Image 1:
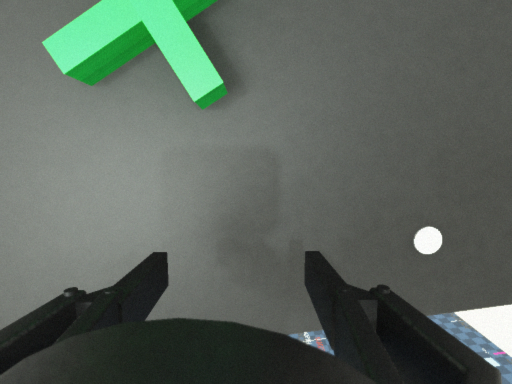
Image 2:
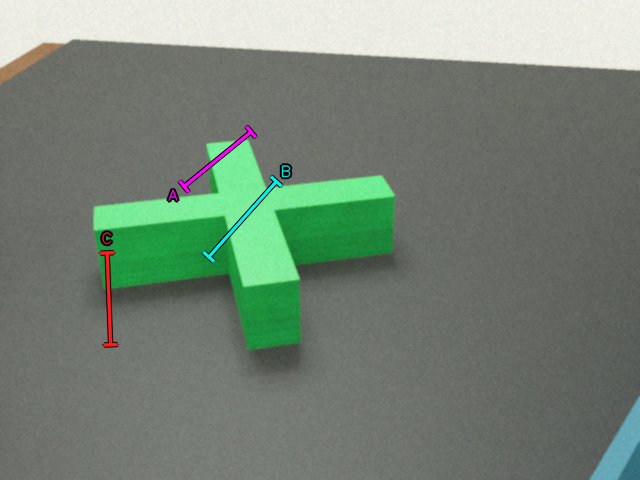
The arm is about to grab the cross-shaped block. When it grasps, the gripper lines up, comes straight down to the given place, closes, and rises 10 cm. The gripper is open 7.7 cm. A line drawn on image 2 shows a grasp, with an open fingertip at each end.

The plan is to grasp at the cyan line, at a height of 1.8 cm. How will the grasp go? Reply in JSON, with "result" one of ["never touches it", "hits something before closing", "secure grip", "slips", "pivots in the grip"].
{"result": "secure grip"}
